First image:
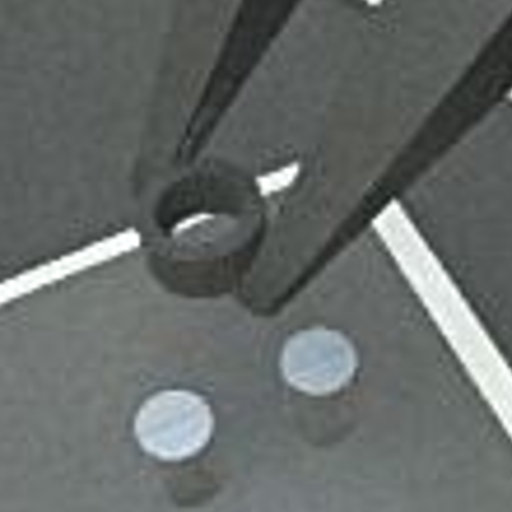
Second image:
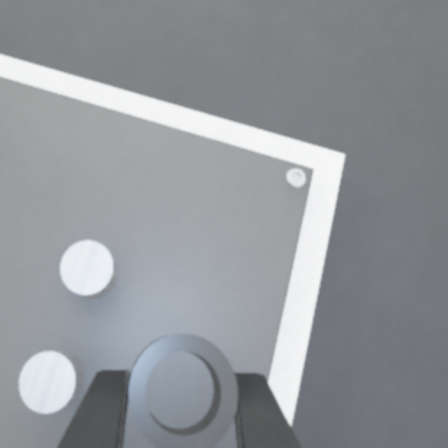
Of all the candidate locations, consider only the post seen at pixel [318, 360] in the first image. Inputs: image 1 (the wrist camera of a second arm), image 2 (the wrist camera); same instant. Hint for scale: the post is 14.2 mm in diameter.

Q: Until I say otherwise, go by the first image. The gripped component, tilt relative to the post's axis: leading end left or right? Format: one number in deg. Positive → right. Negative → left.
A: 2
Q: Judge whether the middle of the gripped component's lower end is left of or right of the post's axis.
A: left
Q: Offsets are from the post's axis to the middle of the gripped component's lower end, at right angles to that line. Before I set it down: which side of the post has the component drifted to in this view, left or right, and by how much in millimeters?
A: Left, 17.7 millimeters
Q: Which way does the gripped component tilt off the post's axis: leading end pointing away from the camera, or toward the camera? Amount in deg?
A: 2° toward
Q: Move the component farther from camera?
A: No
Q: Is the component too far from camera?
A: Yes
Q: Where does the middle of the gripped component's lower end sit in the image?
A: (208, 247)
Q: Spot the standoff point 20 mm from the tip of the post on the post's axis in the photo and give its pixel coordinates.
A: (312, 300)
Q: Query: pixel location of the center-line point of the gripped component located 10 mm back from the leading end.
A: (200, 215)
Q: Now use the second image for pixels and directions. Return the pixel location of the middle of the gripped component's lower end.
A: (178, 388)
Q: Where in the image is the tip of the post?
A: (47, 381)
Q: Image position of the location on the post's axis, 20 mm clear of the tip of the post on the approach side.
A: (32, 388)
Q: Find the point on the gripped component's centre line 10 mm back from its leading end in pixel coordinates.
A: (182, 391)
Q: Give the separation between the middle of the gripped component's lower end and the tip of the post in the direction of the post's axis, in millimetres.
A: 2.2
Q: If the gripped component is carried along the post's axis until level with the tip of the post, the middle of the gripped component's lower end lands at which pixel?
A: (178, 388)
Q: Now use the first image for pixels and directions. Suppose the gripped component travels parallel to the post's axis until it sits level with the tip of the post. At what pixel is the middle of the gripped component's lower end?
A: (209, 254)
